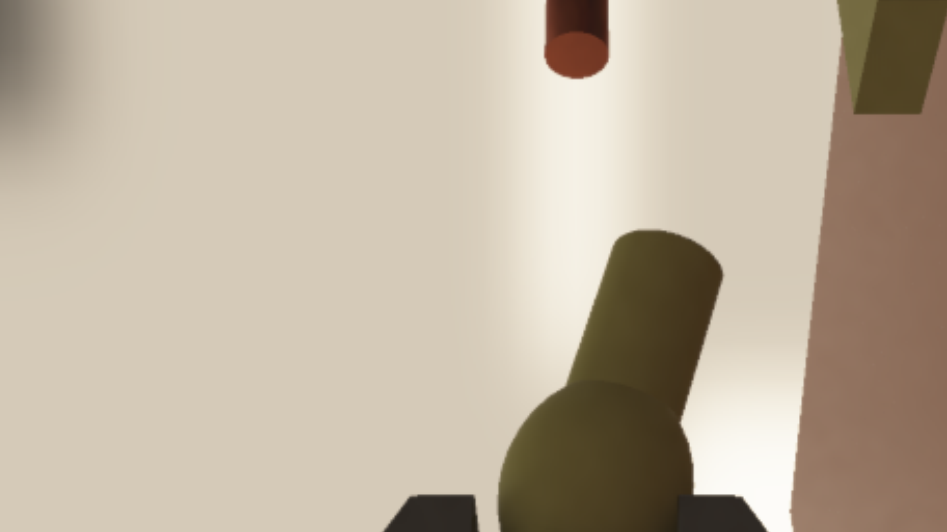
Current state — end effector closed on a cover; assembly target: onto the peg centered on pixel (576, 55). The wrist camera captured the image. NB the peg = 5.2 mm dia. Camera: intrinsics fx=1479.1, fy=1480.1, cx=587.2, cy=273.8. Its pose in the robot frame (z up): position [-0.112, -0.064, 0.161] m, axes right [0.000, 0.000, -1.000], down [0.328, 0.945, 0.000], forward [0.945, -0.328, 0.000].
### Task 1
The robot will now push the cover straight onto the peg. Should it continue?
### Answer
No. Swing the cover's rear end 17° to the right and 7° toward the viewer, pivoting on its leading end. Move the cover 7.2 mm to the left and 16.8 mm toward the viewer. Then guide it straight on.
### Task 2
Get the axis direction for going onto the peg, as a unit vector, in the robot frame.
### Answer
[0.31, -0.95, 0.00]
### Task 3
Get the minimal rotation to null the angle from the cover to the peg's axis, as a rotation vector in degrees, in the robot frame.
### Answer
[-16, -5, 7]
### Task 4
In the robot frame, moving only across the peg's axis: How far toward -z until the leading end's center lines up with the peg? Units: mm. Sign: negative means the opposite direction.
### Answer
-7.7
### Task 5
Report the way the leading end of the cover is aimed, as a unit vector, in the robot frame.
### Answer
[0.18, -0.94, -0.29]
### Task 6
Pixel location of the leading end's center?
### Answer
(668, 260)
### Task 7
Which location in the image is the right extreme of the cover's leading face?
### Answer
(724, 273)
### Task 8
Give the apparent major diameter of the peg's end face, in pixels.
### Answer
65 px
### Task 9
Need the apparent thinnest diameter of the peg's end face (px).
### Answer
47 px
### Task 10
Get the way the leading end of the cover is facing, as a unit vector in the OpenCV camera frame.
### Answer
[0.29, -0.83, 0.48]
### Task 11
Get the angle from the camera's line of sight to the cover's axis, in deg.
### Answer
60°
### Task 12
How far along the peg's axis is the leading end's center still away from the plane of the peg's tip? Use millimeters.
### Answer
7.6 mm
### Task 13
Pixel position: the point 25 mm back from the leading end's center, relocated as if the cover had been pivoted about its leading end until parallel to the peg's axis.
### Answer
(679, 524)
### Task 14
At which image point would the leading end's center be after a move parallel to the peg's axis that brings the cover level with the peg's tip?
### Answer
(665, 191)
